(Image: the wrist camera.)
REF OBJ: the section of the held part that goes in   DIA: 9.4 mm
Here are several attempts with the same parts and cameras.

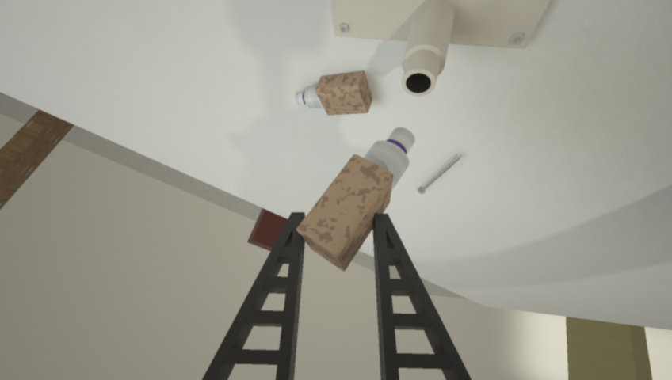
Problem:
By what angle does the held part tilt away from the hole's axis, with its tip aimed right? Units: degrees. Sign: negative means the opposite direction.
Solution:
18
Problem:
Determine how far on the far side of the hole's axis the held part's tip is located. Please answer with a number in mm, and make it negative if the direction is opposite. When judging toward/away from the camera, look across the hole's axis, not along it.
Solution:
4.1
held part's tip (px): (404, 136)

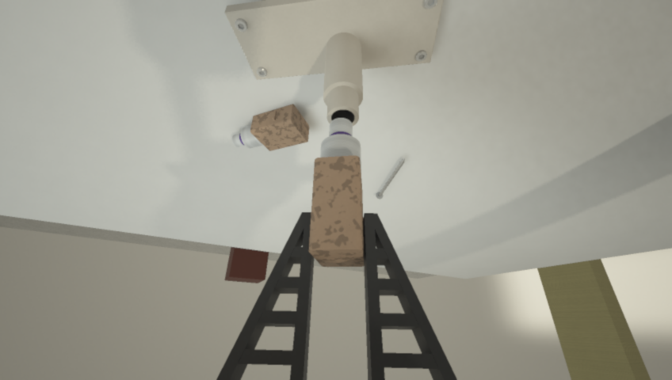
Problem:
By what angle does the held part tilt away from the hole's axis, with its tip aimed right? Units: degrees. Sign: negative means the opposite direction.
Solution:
0
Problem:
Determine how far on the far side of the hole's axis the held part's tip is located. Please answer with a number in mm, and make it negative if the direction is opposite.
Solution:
-2.5
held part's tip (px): (340, 125)

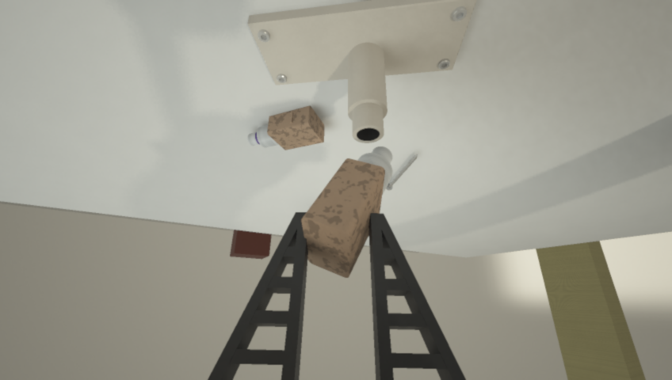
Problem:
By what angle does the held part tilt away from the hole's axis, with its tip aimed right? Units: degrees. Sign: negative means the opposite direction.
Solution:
20
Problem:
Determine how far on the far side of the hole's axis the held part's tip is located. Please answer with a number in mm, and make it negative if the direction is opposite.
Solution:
5.0
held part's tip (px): (382, 155)

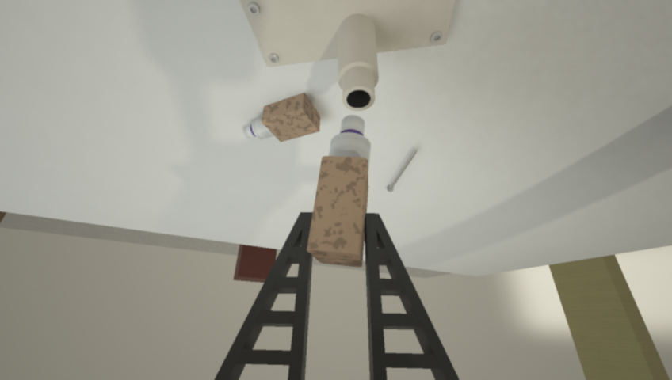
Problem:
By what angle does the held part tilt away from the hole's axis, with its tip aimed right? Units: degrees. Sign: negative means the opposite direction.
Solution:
6
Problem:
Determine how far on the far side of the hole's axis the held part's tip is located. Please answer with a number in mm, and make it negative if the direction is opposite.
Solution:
0.4
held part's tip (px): (353, 122)

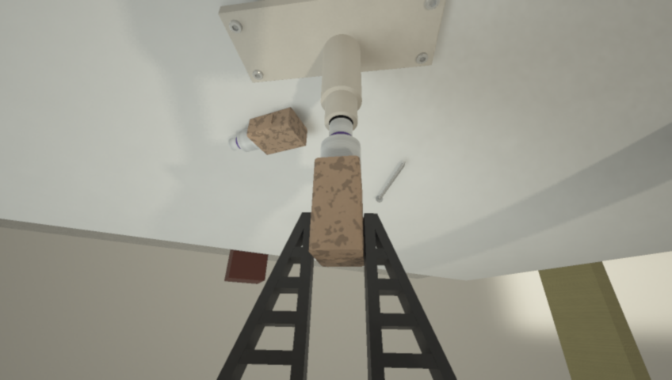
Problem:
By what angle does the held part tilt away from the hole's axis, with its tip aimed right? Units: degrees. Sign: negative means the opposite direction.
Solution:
0
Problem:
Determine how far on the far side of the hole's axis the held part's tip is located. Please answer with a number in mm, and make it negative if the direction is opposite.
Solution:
0.0
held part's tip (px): (340, 125)

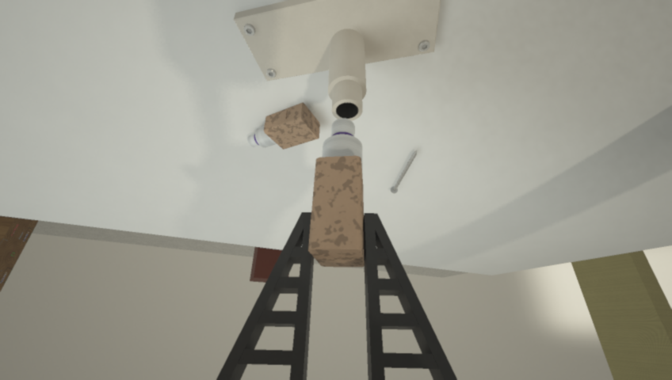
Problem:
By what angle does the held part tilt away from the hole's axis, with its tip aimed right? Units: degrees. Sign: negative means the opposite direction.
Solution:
1
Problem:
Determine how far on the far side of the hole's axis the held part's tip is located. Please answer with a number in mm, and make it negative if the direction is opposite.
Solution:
-4.3
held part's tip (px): (343, 126)

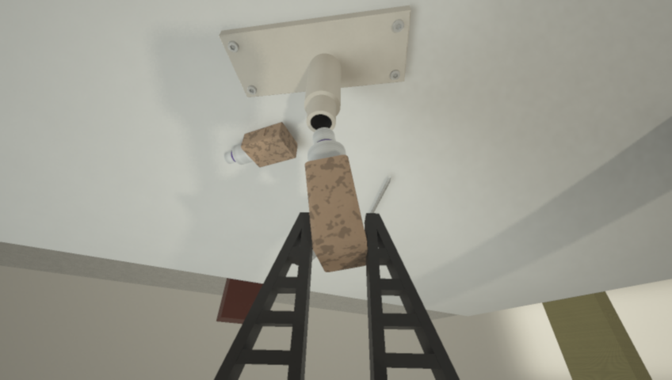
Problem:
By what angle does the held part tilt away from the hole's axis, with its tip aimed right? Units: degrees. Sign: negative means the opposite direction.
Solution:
-9
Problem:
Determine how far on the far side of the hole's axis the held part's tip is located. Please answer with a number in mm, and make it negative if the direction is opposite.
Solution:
-3.8
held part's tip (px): (323, 135)

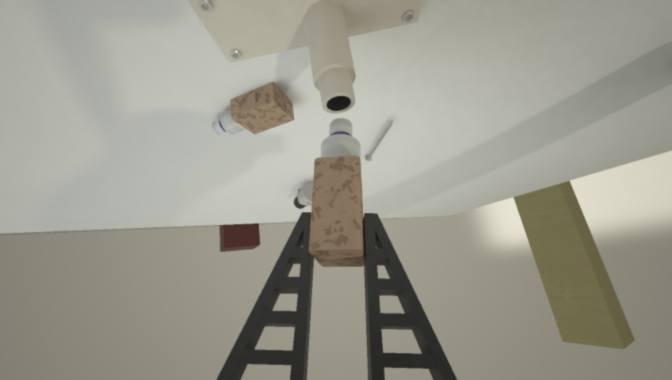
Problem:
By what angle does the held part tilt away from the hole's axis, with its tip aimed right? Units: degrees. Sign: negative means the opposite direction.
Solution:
8
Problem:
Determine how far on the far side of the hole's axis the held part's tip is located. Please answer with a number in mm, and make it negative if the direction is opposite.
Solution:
3.4
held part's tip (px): (340, 125)
